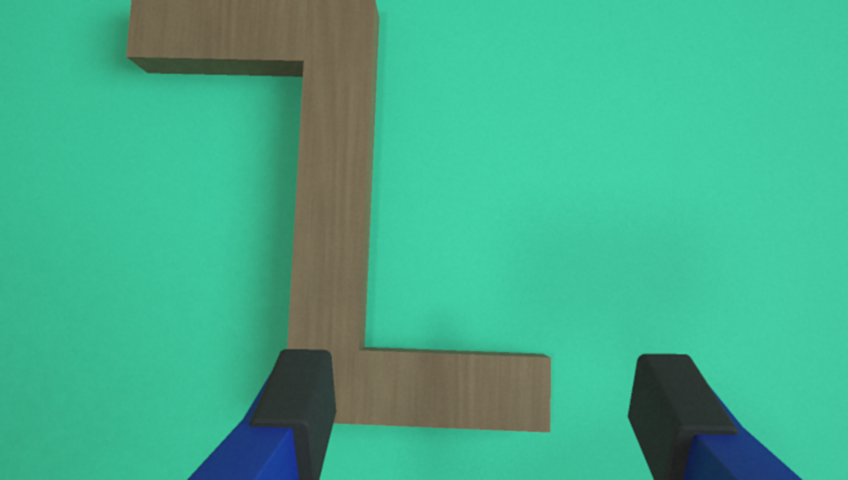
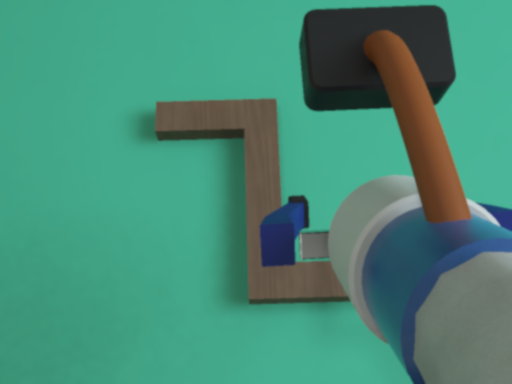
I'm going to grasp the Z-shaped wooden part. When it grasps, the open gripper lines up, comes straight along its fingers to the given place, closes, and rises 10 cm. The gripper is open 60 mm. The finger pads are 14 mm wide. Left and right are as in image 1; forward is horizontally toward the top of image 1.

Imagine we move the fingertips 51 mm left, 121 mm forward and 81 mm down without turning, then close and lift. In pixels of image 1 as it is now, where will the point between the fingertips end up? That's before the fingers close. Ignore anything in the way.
(323, 11)

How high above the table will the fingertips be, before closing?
41 mm

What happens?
The fingers miss it, and close on air.

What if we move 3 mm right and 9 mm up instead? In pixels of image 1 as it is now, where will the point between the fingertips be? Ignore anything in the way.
(499, 391)

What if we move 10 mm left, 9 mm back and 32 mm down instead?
(436, 403)
